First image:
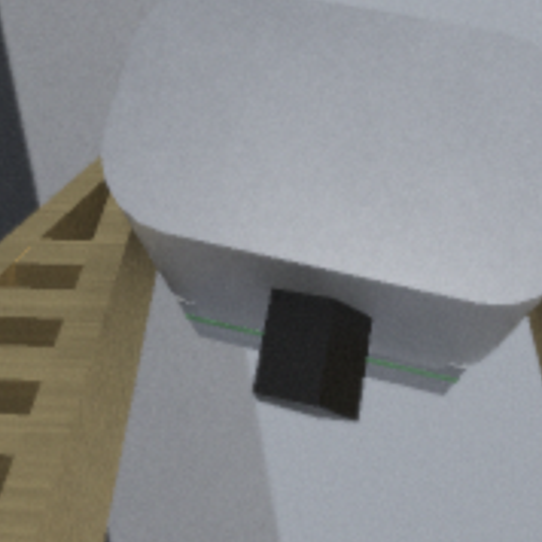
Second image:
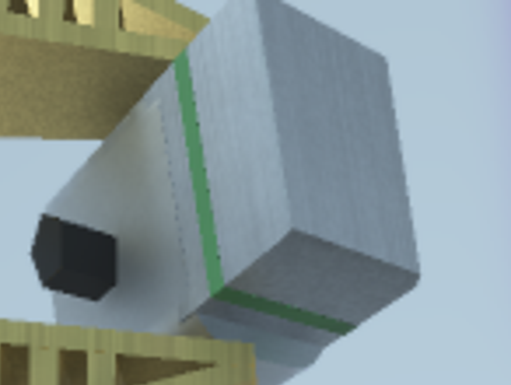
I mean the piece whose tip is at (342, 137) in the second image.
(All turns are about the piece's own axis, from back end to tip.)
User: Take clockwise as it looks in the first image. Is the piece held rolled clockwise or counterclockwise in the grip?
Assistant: clockwise
